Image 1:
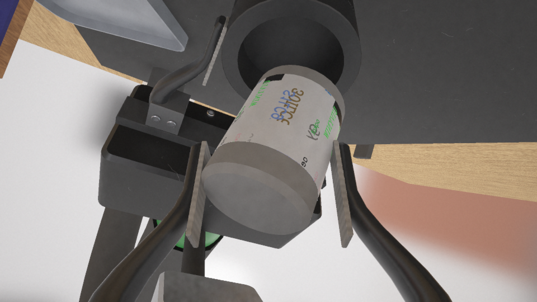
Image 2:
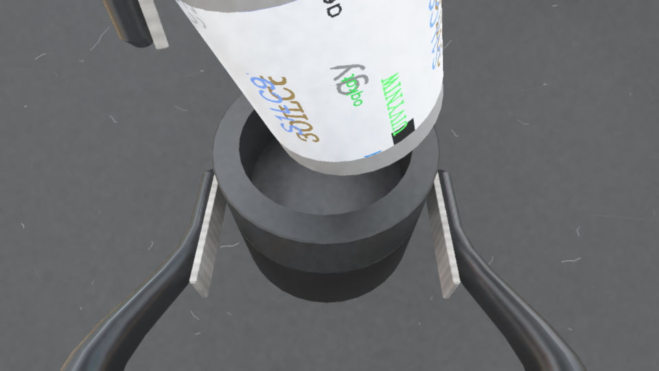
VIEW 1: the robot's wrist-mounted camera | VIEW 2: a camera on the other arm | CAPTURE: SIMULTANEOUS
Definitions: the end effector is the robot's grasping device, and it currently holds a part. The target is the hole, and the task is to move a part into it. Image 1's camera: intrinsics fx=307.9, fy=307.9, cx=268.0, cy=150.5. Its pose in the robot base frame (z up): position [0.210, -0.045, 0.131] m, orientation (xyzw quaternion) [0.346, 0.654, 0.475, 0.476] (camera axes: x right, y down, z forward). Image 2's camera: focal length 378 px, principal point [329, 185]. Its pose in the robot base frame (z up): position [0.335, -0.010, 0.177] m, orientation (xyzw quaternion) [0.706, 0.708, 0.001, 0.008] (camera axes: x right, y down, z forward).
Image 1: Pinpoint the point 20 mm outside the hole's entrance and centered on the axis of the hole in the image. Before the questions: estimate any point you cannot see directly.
[288, 101]

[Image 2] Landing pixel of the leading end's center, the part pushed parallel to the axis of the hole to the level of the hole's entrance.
[352, 147]

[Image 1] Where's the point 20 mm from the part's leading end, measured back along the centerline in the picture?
[283, 138]

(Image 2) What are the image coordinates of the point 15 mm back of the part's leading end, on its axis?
[337, 52]

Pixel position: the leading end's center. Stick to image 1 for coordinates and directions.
[300, 101]

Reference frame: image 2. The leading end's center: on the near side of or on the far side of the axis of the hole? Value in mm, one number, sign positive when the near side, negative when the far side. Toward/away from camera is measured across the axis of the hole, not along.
2.6

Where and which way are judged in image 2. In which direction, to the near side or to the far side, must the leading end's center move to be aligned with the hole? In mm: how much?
2.6 mm to the far side

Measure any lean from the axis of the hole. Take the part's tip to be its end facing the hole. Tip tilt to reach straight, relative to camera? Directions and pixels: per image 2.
6° toward the camera.

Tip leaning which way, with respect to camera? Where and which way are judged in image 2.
Away from the camera.

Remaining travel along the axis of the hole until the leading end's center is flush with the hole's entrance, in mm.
14.1 mm

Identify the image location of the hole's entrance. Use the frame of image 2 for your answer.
[325, 138]

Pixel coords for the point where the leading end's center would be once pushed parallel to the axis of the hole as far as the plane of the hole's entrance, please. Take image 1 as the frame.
[300, 77]

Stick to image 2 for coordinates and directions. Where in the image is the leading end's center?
[355, 105]

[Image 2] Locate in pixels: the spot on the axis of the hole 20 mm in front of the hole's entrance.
[324, 74]

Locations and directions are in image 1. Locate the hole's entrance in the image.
[290, 66]

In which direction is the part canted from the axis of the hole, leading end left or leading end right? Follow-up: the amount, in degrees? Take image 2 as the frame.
15 degrees right

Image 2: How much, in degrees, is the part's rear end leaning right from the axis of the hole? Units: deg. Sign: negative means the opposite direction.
-15

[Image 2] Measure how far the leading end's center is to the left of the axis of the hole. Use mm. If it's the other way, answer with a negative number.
-6.6
